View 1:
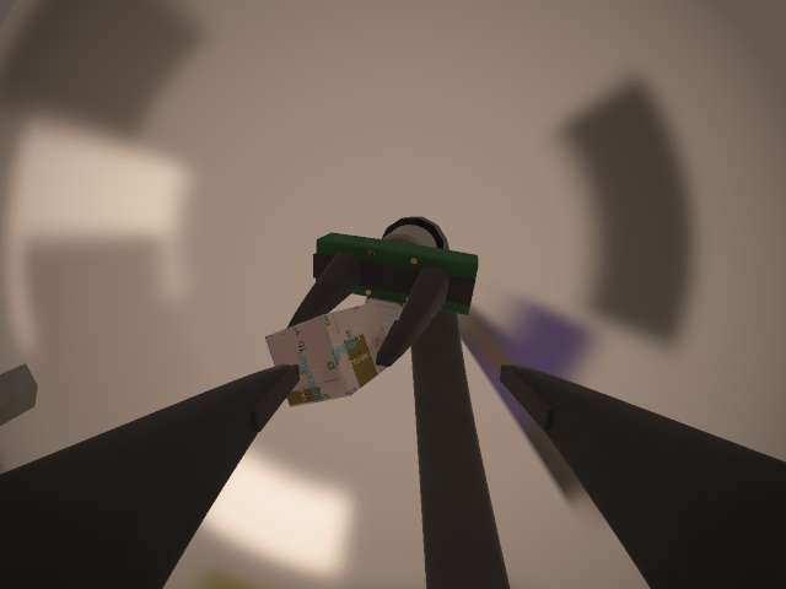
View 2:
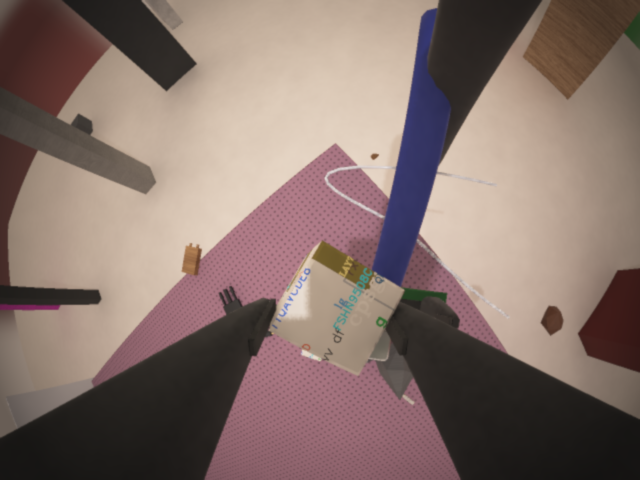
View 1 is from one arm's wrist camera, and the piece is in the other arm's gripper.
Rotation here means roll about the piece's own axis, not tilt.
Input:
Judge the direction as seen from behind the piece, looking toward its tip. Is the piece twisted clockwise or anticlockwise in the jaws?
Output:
clockwise

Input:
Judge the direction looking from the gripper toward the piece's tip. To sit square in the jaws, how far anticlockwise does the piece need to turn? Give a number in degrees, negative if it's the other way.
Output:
30

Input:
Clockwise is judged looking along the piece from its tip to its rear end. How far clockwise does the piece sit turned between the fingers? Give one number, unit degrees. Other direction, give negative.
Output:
-30

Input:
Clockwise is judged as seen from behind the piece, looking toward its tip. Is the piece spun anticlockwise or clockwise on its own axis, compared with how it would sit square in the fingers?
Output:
clockwise
